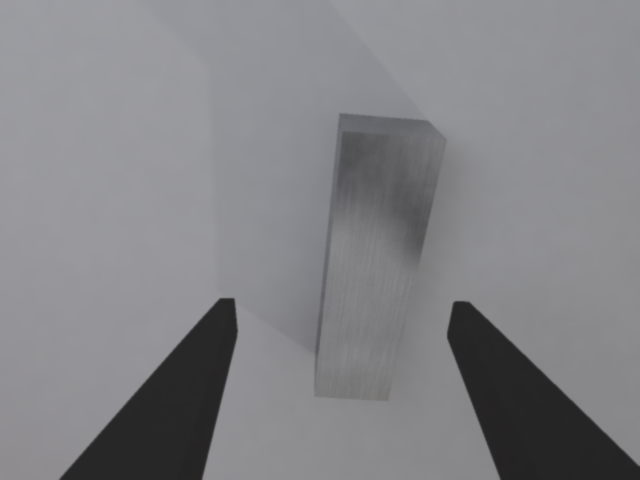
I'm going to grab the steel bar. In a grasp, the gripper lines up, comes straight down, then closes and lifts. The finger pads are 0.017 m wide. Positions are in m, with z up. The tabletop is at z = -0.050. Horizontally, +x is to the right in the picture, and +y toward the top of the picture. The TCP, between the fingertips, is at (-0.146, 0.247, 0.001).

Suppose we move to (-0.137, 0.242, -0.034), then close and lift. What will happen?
It's held firmly, and lifts cleanly.
